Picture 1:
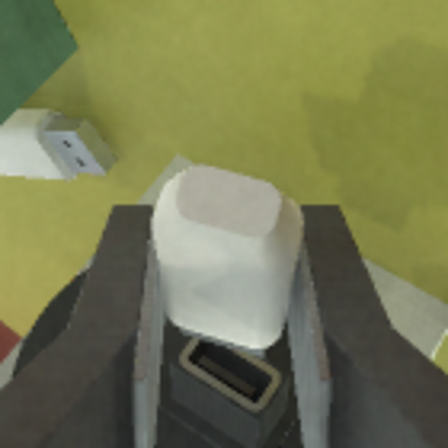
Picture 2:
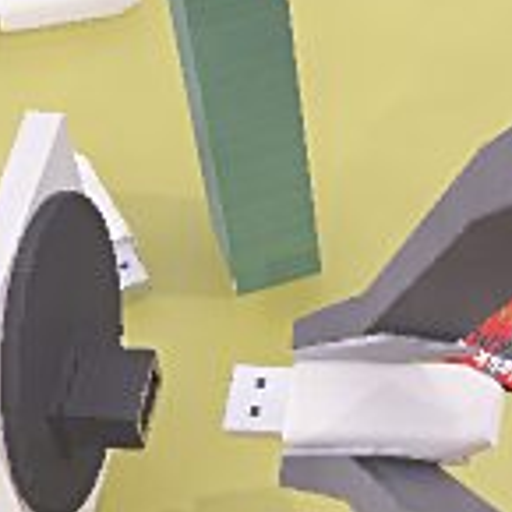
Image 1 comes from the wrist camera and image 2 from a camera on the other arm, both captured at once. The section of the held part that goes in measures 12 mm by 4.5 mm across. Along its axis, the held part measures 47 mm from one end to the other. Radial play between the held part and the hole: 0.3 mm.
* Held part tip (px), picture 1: (225, 330)
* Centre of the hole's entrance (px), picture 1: (229, 368)
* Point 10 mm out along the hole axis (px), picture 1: (230, 338)
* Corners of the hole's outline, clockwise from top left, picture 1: (204, 333), (274, 377), (256, 404), (186, 359)
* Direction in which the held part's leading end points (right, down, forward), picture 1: [0.00, 0.52, 0.86]
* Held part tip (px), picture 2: (232, 401)
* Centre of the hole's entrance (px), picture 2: (149, 399)
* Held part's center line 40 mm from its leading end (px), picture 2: (453, 412)
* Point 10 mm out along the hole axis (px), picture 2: (203, 404)
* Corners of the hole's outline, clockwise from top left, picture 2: (154, 363), (159, 381), (143, 436), (138, 418)
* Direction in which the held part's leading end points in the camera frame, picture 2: [-0.92, -0.09, 0.38]
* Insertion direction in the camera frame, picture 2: [-0.98, -0.09, 0.20]
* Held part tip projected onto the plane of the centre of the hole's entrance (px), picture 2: (147, 394)
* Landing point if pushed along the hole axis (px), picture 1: (224, 376)
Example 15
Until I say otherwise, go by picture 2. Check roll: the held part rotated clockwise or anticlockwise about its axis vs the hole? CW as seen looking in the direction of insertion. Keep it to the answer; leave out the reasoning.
Anticlockwise
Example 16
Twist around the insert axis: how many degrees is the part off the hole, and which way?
17.2°, counterclockwise
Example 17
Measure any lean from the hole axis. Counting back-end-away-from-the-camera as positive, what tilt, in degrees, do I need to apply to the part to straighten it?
10.7 degrees
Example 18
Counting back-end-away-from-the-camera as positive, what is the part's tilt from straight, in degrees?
-10.7 degrees
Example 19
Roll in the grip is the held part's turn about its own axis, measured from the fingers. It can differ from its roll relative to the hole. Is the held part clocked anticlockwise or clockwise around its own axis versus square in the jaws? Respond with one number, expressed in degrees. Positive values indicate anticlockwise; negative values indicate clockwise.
-16.7
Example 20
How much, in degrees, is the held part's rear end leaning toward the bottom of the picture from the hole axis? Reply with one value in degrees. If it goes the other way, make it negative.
-1.2
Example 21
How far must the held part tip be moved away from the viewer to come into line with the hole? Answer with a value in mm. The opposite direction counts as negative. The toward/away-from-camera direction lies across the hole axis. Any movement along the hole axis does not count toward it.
1.2
